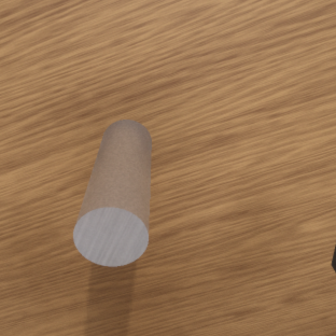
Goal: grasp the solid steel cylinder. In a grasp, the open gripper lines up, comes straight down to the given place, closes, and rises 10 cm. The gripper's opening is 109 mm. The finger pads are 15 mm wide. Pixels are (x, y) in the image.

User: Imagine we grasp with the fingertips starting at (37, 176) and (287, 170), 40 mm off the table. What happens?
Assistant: It's held firmly, and lifts cleanly.
